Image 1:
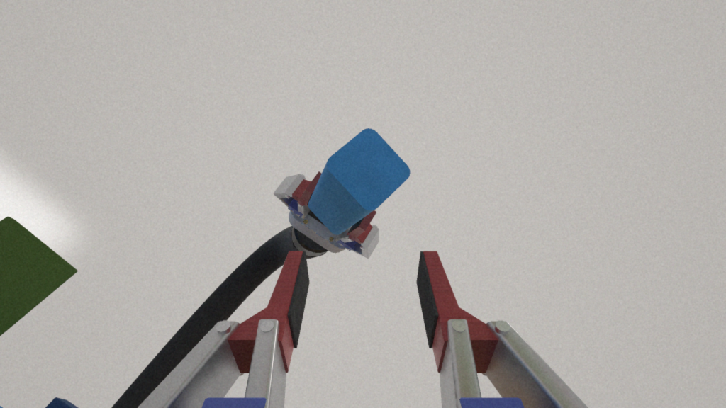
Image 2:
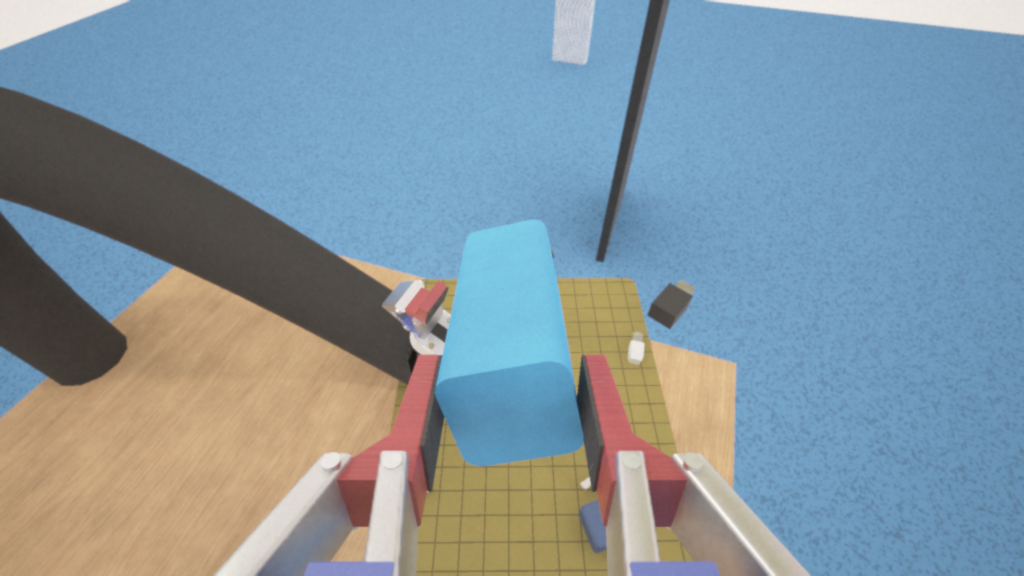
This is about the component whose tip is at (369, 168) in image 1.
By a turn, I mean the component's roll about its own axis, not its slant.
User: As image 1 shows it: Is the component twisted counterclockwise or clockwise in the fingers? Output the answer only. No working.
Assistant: Clockwise
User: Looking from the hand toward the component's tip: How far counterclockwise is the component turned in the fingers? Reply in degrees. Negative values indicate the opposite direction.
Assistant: 13
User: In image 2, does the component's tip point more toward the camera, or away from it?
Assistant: Away
